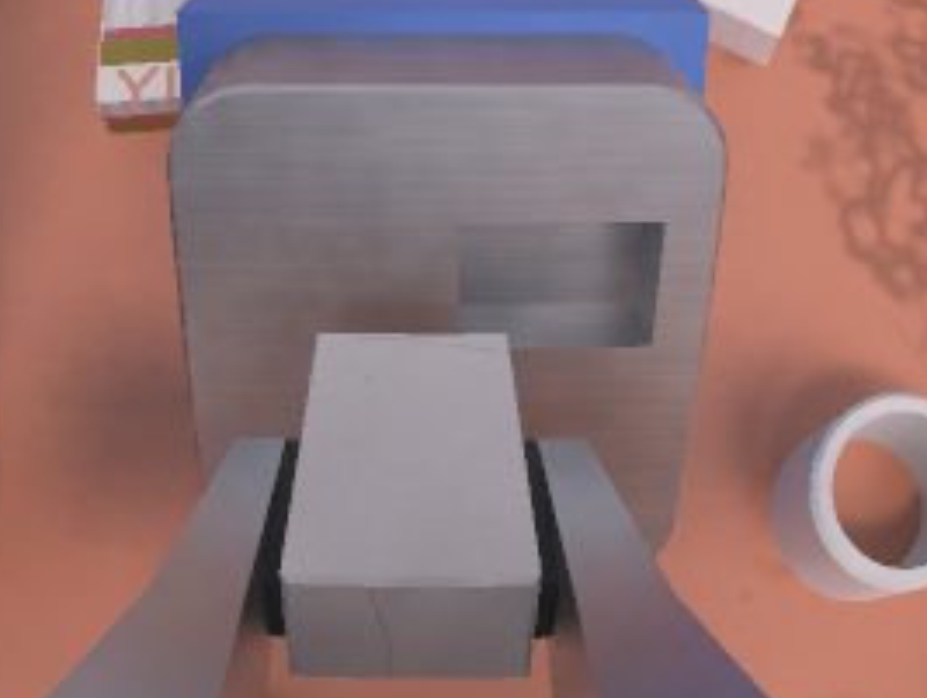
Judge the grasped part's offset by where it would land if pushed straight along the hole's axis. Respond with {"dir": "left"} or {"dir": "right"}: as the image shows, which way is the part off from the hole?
{"dir": "left"}
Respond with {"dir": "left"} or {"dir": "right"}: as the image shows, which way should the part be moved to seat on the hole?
{"dir": "right"}
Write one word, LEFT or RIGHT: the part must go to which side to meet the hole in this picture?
RIGHT
